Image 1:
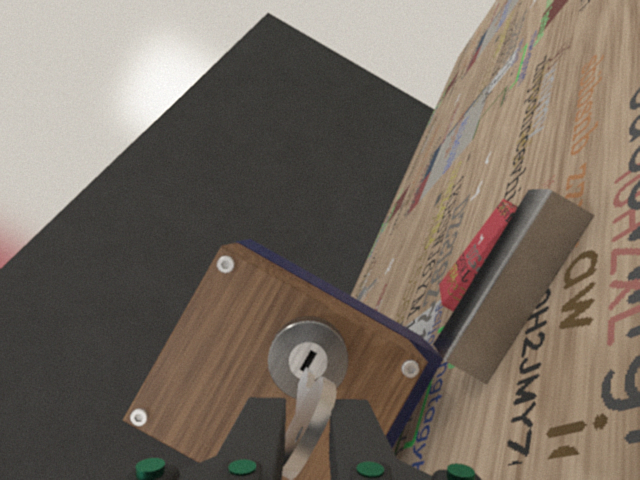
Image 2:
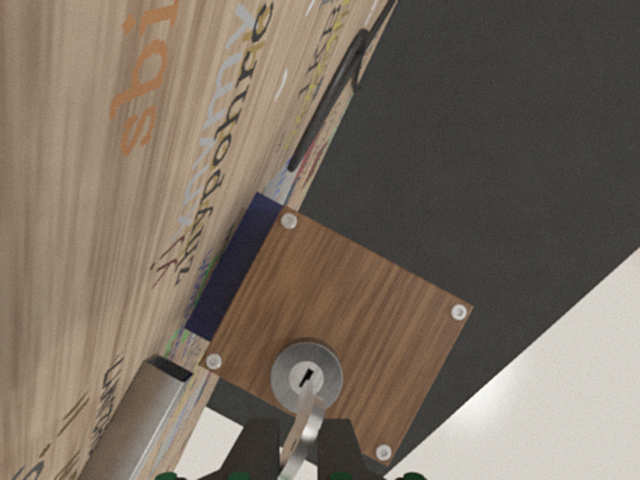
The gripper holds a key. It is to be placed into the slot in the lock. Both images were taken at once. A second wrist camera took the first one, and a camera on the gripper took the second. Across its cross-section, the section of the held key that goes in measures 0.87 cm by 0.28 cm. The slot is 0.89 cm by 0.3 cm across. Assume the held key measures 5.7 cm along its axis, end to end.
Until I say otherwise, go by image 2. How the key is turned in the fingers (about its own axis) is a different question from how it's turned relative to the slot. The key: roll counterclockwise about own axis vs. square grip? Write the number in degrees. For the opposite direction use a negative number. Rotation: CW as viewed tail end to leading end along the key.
-28
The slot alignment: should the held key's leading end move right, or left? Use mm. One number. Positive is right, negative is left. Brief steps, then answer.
Leading end at [305, 388], slot at [306, 378]
Gap along the axis ≈ 13.7 mm
Pushed straight in, it lands at [306, 378]
Its miss has a component of 0.1 px left
Scale that way ≈ 2.36 px/mm
Offset = 0.1 / 2.36 = 0.0 mm
=> 0.0
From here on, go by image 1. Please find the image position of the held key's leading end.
[307, 372]
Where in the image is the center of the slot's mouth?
[308, 361]
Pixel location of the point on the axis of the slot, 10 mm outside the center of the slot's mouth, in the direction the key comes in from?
[307, 369]
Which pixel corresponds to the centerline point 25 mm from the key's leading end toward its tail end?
[307, 397]
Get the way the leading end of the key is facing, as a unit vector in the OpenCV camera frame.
[-0.02, -0.02, 1.00]
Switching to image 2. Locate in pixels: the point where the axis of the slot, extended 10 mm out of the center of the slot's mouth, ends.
[305, 386]
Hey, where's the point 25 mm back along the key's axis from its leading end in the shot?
[302, 412]
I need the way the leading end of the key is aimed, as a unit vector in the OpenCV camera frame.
[0.00, 0.00, 1.00]
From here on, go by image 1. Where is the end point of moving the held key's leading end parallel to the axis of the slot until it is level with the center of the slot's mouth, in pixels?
[308, 361]
